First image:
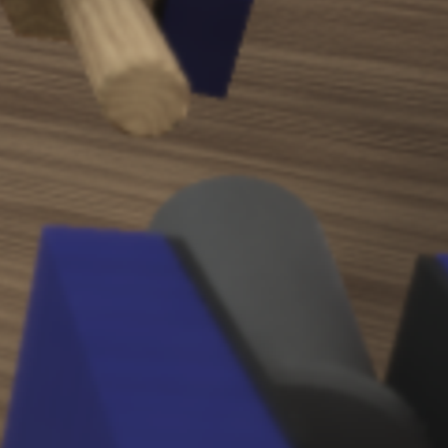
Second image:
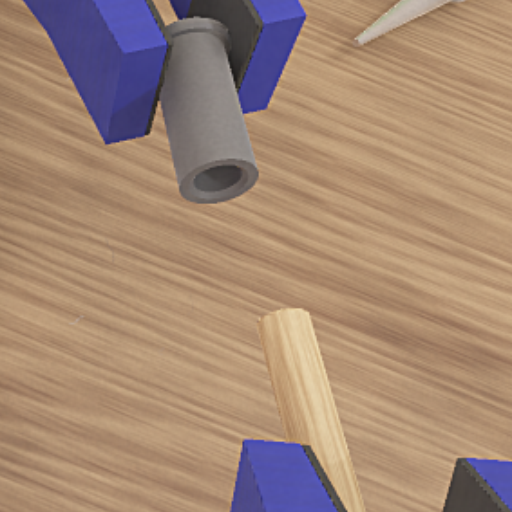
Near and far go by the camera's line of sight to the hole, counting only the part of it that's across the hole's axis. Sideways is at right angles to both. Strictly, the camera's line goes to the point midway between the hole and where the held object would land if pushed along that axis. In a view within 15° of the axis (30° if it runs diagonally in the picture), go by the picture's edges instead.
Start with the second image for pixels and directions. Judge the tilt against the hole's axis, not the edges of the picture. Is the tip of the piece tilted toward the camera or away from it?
toward
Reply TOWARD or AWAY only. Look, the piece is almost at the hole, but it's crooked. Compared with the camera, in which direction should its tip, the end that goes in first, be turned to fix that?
AWAY
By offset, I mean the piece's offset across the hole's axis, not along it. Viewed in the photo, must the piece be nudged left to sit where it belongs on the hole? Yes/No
Yes
